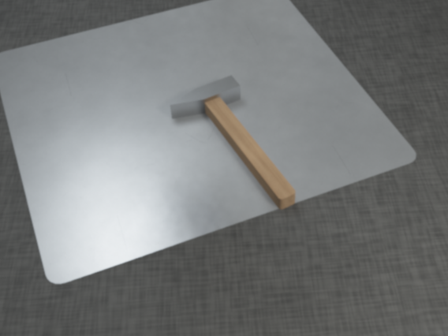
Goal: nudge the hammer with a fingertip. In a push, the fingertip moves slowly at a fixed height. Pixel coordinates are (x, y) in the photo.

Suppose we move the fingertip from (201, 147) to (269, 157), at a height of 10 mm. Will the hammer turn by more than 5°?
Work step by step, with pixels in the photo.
In the photo, it goes mostly right.
The center of mass is at (214, 102).
The push's line passes below the center of mass.
Pushing right, below the center of mass, turns it counterclockwise.
Answer: Yes.
